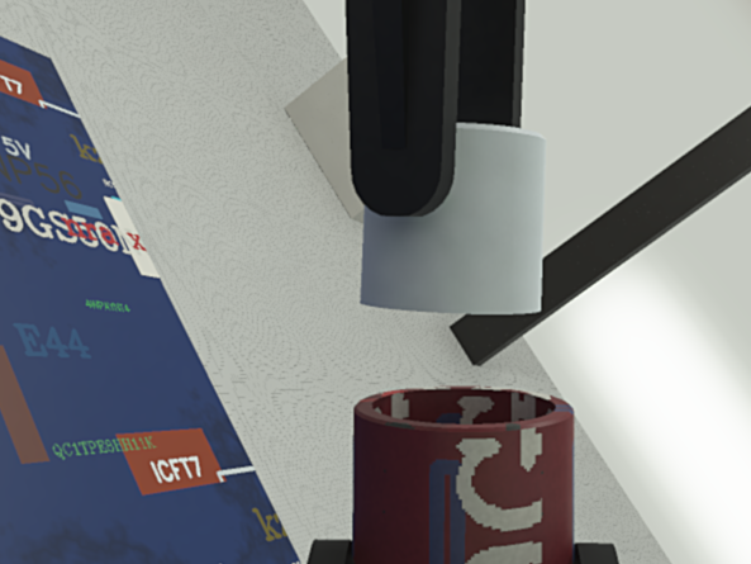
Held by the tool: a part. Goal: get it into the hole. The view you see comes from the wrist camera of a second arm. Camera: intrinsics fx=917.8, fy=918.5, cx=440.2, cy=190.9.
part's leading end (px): (450, 305)
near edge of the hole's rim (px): (464, 424)
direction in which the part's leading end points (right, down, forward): [-0.04, 1.00, -0.05]
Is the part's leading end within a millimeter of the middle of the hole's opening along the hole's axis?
no
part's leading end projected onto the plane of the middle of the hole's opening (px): (449, 403)
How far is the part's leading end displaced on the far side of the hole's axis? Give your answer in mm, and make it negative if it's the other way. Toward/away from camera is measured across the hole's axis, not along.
+1
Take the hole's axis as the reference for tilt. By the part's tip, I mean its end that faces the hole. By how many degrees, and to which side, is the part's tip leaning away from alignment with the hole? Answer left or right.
2 degrees, left
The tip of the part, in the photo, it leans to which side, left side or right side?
left
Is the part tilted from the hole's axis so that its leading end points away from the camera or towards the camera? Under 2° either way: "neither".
neither
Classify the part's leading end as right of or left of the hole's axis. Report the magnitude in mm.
2 mm left
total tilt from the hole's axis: 2°
